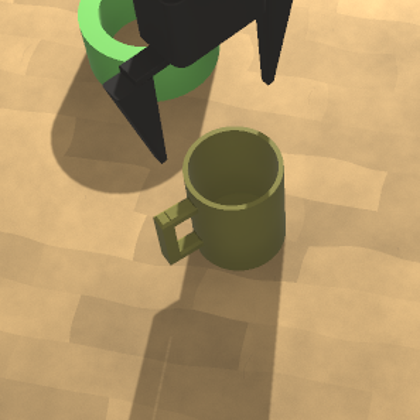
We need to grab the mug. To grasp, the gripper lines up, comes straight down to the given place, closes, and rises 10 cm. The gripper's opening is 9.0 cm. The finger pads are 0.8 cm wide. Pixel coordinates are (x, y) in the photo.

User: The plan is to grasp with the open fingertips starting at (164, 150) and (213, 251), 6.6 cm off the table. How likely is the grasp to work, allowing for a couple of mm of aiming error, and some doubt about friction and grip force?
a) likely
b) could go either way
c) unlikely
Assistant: a
